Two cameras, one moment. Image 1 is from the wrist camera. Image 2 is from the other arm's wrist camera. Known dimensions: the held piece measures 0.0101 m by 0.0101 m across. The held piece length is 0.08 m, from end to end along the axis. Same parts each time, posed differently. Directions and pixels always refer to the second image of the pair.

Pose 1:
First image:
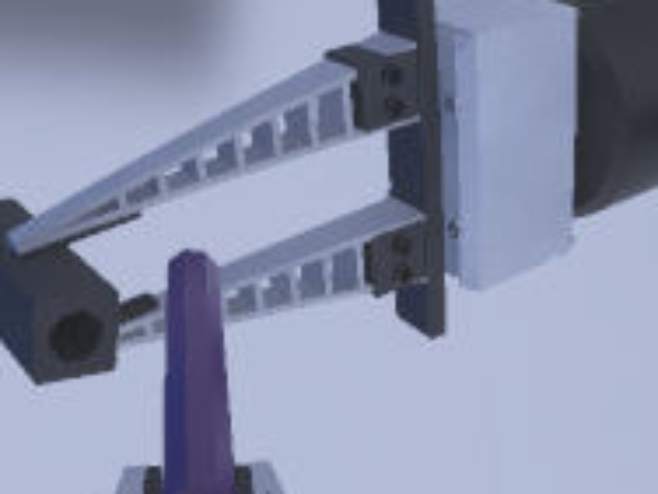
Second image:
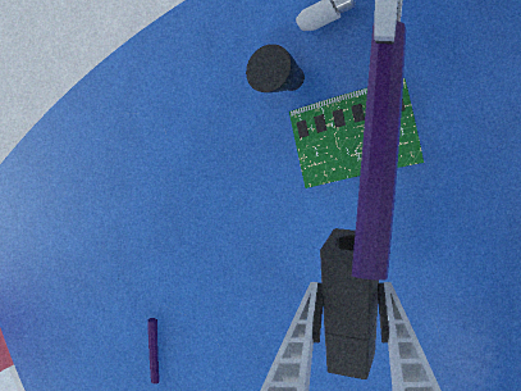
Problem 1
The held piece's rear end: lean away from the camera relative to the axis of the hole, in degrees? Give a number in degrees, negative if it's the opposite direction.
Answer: 27

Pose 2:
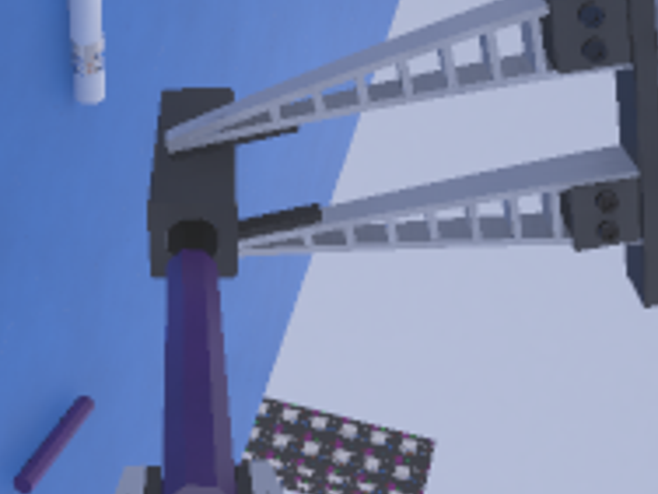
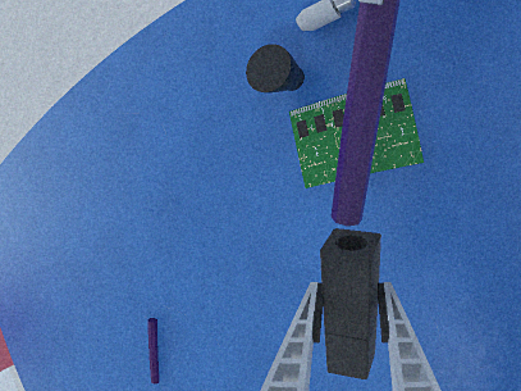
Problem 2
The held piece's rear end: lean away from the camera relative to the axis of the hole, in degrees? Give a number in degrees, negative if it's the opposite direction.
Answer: -4

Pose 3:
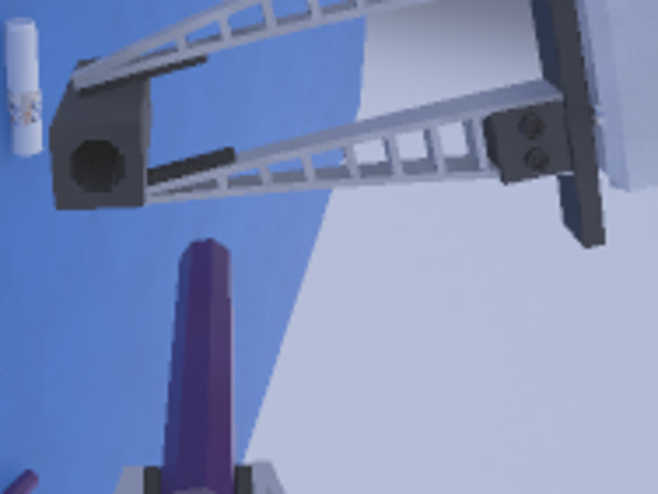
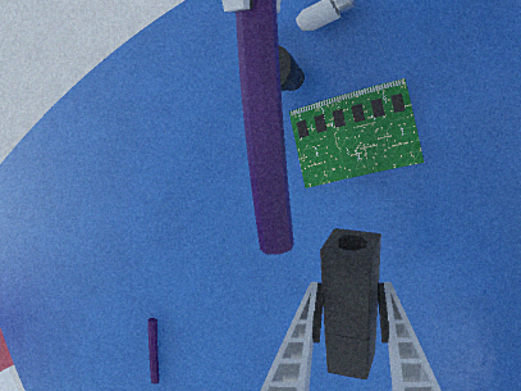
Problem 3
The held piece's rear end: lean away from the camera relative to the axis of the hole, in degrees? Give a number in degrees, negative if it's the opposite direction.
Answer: 3

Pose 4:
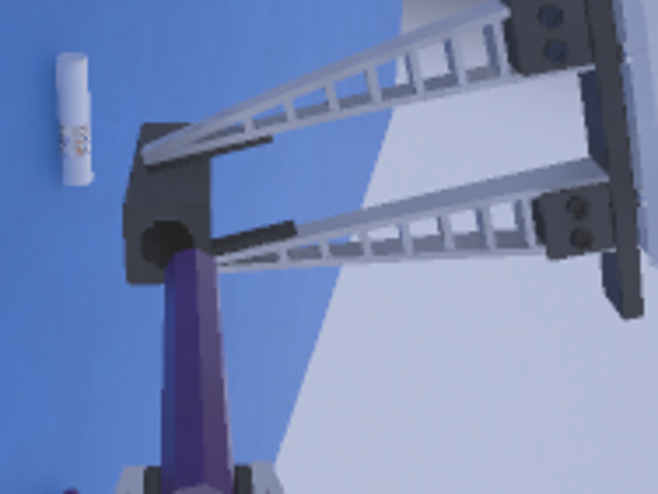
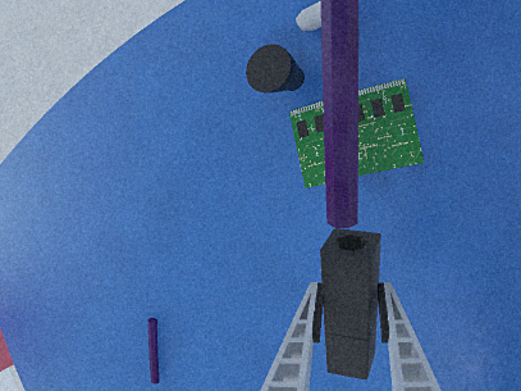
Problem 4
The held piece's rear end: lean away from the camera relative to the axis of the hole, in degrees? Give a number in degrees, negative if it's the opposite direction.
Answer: -2

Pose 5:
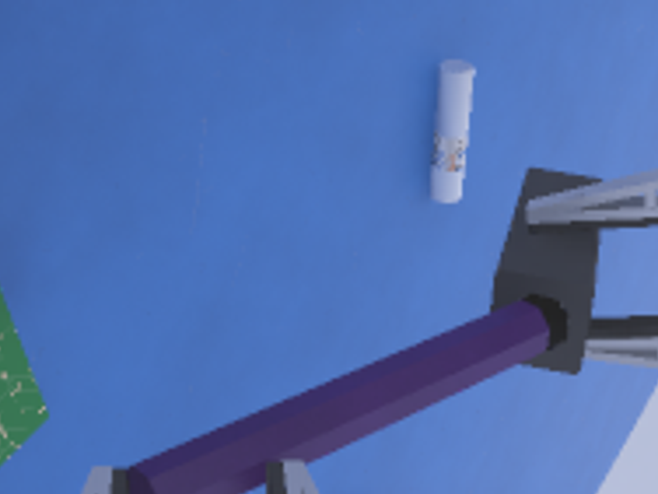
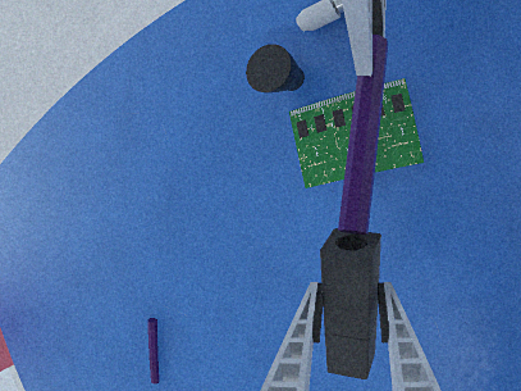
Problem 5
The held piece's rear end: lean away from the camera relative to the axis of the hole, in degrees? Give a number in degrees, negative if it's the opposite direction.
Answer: 34

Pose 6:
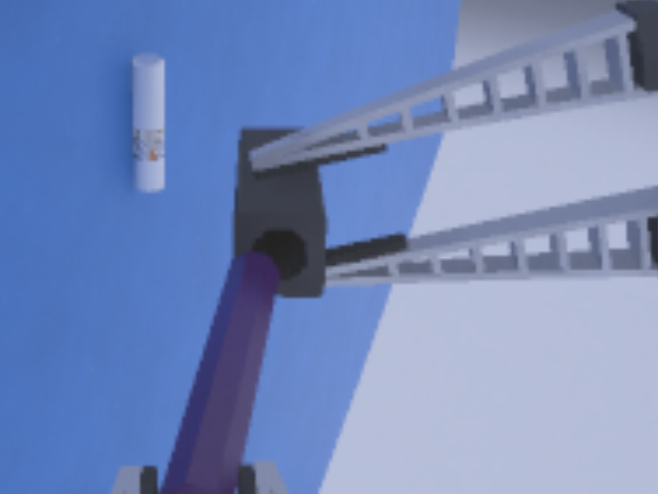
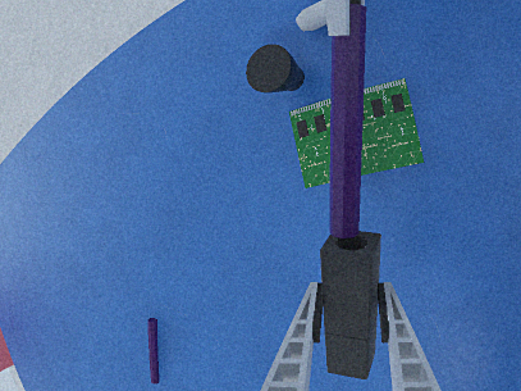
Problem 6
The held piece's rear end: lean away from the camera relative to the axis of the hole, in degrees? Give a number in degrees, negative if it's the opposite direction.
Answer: 5
